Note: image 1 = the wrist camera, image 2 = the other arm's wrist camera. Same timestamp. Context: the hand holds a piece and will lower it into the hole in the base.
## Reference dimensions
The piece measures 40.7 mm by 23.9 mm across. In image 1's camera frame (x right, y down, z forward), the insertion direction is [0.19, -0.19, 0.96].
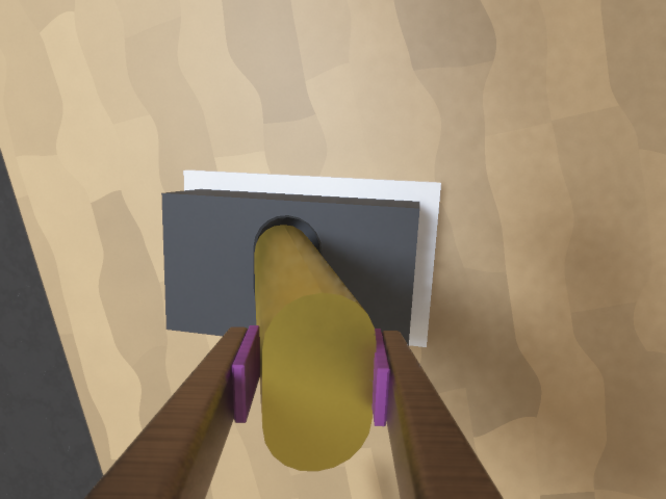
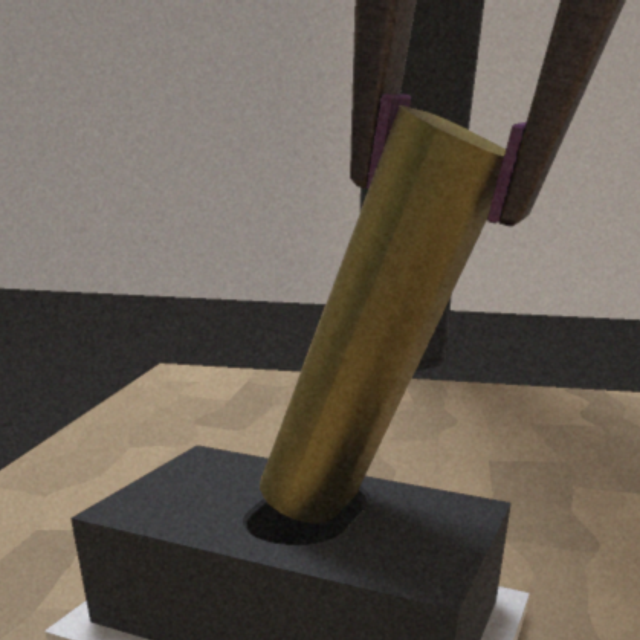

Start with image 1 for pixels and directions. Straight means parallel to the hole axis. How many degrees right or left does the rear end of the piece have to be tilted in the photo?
22° left.
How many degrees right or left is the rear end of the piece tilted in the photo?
22° right.
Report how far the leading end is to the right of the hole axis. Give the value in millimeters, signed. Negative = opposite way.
+1
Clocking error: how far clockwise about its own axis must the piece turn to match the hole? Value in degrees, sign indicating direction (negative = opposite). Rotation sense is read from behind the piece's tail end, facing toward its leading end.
+1
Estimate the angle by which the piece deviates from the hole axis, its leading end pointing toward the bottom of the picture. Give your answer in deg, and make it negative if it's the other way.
-1
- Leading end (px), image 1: [283, 272]
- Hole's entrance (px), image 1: [286, 269]
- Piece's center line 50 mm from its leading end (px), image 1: [295, 311]
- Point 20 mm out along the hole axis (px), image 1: [272, 281]
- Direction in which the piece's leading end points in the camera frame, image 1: [-0.19, -0.19, 0.96]
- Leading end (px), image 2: [311, 485]
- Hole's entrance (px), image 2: [308, 508]
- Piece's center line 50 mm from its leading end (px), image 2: [377, 331]
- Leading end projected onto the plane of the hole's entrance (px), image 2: [311, 507]
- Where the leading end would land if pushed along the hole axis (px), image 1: [288, 268]
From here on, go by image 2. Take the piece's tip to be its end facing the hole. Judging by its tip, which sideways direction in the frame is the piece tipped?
Left
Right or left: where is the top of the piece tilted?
right
